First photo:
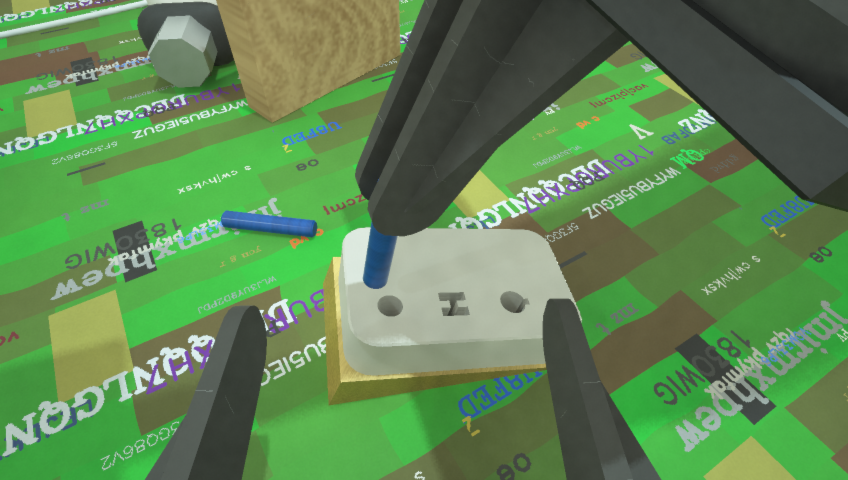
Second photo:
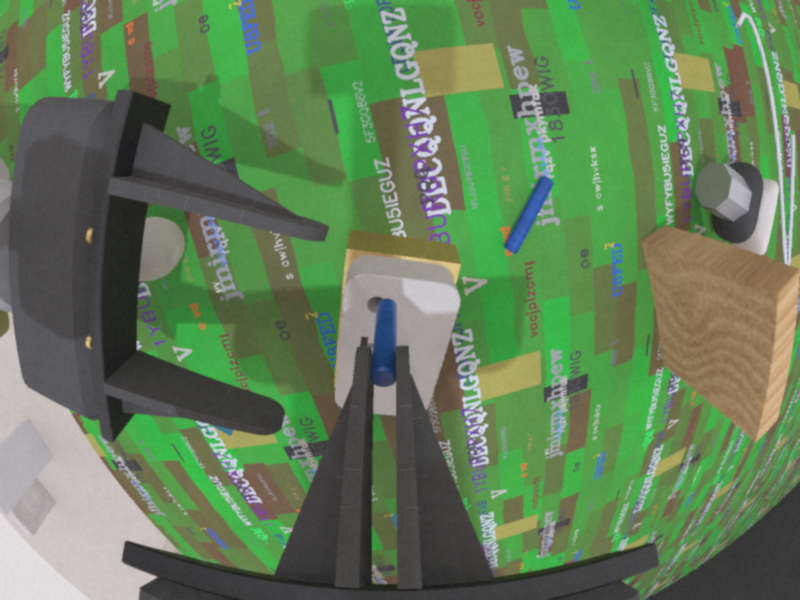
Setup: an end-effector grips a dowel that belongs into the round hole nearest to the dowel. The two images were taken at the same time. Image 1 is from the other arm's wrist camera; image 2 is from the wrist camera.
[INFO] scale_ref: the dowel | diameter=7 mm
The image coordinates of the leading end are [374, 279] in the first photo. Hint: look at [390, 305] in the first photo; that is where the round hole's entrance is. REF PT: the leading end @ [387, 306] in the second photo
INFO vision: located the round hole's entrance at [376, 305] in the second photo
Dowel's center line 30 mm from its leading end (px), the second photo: [384, 359]
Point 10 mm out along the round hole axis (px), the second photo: [376, 319]
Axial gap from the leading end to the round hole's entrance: 0.86 cm
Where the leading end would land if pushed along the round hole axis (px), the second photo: [386, 294]
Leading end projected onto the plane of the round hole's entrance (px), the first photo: [371, 297]
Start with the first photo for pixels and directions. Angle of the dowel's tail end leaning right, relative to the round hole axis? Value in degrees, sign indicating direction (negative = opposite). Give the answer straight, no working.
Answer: 0
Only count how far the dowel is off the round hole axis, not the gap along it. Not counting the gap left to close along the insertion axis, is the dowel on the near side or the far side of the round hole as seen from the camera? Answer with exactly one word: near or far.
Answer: far
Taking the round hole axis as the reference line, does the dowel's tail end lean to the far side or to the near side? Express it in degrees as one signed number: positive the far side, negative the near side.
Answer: -3
